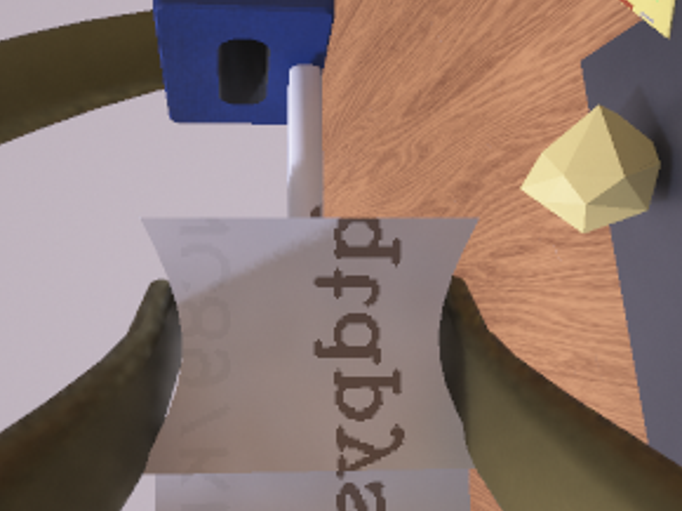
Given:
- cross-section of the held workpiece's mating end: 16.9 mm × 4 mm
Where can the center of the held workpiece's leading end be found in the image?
[303, 86]

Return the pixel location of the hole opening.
[243, 74]

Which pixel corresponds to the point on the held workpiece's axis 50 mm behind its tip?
[308, 483]

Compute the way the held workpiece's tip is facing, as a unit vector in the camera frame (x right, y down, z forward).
[-0.02, -0.99, 0.13]

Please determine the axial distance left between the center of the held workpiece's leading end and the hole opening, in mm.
1.0 mm

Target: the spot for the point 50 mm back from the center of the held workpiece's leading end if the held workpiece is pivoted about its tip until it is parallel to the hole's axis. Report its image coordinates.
[313, 484]

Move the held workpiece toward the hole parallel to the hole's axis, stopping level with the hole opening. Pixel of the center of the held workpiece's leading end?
[303, 79]

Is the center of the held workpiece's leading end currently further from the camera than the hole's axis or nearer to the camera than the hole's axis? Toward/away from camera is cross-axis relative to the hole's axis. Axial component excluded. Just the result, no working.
Further

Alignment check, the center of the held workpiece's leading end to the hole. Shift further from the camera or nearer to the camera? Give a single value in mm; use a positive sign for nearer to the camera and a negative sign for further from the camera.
1.4

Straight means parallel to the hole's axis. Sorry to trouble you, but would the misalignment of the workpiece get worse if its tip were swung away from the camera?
No

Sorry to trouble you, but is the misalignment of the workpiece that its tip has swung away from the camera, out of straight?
No

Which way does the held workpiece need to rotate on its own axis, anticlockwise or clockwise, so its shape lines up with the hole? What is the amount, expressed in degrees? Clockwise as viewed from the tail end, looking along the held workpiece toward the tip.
Clockwise, 2°
